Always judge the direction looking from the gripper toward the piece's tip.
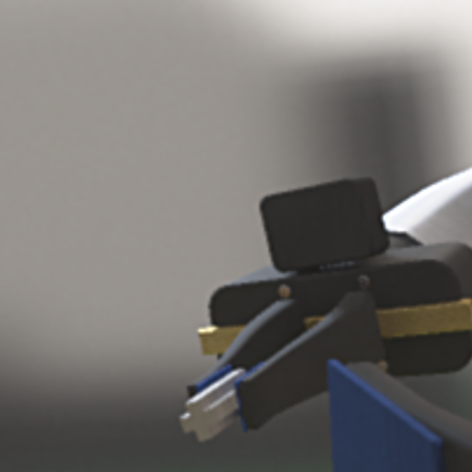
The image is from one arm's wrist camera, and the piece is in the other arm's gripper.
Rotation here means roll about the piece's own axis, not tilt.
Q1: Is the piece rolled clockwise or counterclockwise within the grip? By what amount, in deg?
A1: 12.5 deg clockwise
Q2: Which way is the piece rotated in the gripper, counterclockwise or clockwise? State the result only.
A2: clockwise
